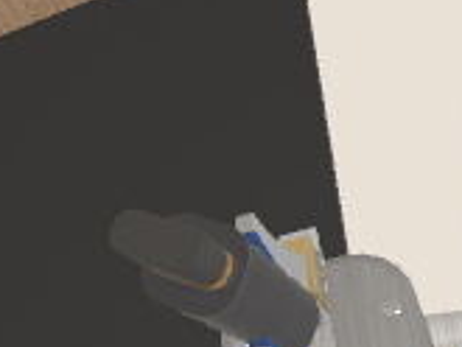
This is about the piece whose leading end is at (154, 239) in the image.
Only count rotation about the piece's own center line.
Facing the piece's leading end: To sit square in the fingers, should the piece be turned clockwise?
No
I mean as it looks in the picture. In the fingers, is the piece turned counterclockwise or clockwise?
Clockwise
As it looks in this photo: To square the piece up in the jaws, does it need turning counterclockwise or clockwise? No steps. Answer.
Counterclockwise
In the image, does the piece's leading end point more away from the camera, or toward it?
Toward
